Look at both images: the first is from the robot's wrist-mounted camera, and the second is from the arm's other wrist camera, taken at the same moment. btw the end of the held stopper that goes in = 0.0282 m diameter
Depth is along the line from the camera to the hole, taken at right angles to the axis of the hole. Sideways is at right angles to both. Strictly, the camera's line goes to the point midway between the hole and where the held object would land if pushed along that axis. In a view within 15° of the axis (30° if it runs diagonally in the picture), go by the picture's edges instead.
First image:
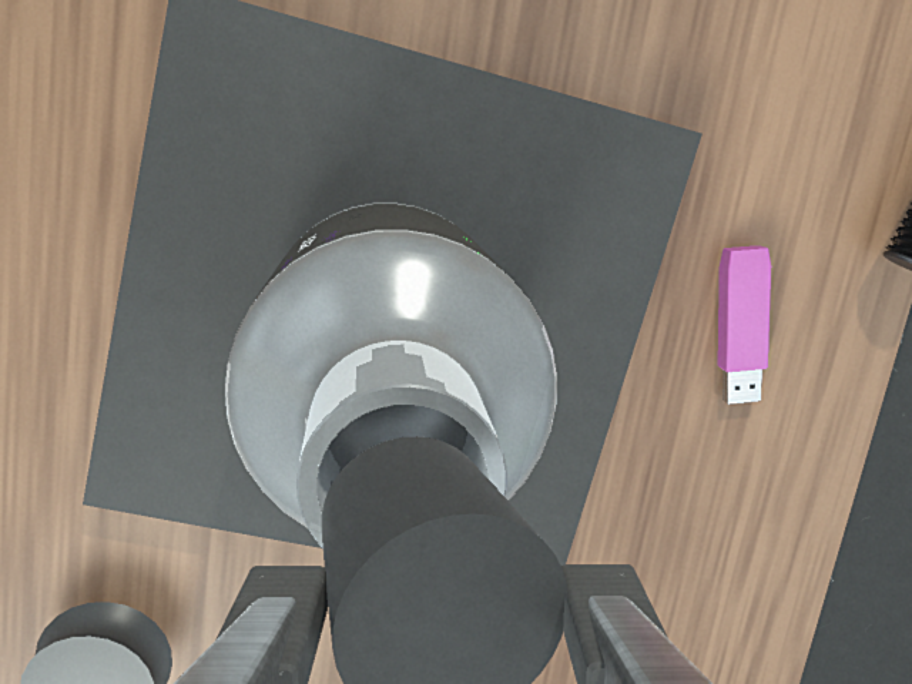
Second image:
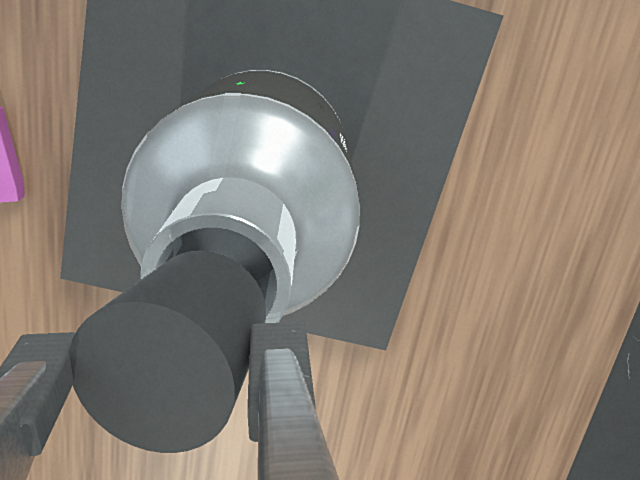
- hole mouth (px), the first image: (403, 485)
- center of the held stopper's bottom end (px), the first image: (406, 515)
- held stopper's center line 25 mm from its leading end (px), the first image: (447, 608)
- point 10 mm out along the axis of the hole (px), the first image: (406, 512)
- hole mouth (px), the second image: (215, 284)
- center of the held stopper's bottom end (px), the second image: (207, 307)
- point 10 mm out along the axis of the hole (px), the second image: (208, 305)
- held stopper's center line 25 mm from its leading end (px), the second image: (158, 370)
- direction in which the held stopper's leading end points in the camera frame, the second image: [0.16, -0.33, 0.93]
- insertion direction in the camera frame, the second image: [0.00, -0.37, 0.93]
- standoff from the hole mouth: 10.9 mm
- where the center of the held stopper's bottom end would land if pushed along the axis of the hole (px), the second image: (215, 284)
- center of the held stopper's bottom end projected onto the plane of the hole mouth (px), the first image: (403, 485)
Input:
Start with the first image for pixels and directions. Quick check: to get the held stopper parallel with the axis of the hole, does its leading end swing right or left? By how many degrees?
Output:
right, 9.2°
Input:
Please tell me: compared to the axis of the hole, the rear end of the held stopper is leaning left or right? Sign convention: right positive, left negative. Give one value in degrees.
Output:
9.2
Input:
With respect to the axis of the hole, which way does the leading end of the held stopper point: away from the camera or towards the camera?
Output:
towards
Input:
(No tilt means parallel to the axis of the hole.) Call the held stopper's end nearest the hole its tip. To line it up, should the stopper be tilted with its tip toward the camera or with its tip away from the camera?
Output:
Tilt it 2.9° with its tip away from the camera.
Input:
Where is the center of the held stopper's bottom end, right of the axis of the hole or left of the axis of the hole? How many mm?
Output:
0.0 mm
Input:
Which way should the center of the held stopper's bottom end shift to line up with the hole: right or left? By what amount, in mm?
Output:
0.0 mm
